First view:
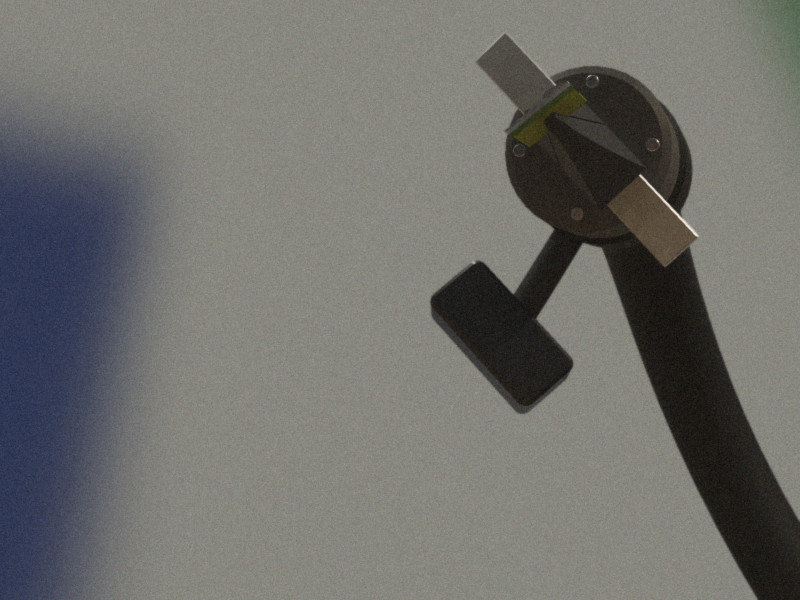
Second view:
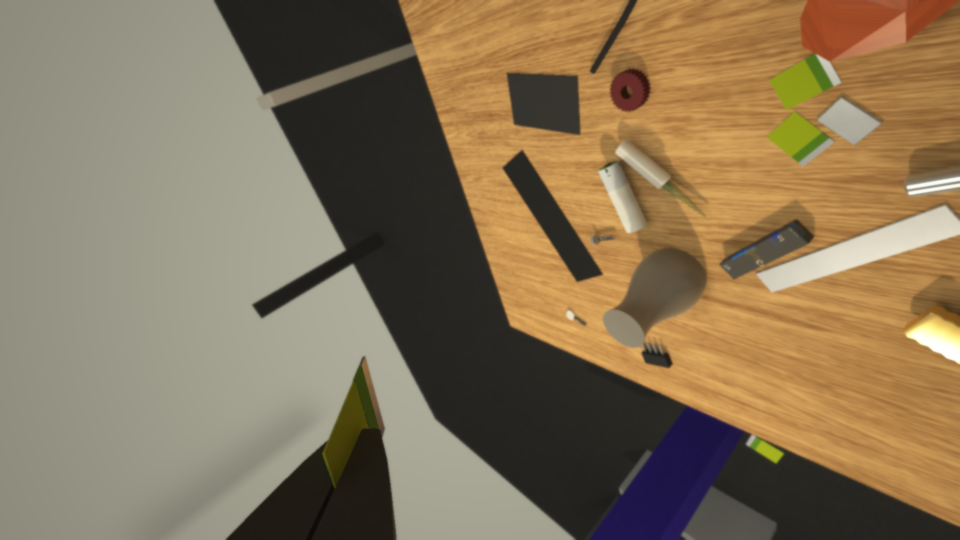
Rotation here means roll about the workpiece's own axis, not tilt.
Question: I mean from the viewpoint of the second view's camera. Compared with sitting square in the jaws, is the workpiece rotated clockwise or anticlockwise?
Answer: Anticlockwise

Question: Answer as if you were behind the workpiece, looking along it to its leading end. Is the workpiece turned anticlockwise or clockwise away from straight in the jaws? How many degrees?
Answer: 6° anticlockwise

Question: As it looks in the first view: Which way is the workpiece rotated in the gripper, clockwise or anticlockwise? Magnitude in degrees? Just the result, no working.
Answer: 6° clockwise
